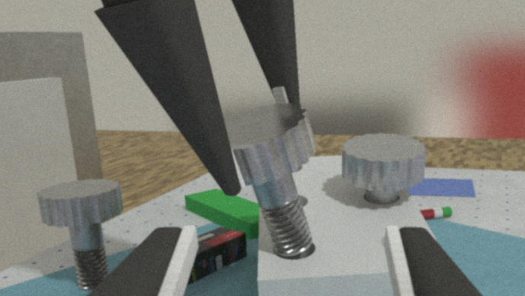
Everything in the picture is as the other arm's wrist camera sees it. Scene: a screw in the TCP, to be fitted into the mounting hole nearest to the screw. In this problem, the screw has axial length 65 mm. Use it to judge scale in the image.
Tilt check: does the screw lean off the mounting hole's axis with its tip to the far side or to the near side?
far side

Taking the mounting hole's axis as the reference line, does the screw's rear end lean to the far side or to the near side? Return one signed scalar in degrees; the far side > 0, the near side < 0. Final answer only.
-4

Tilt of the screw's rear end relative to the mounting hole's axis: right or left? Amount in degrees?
left, 14°

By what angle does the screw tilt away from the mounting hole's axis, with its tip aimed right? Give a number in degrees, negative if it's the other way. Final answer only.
+14
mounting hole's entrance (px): (294, 248)
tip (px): (294, 244)
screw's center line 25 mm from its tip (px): (279, 202)
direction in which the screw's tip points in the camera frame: [0.26, 0.84, 0.47]
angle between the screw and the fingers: 0°
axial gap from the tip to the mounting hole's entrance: 2.4 mm
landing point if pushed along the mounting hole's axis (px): (294, 248)
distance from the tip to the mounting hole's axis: 0.5 mm
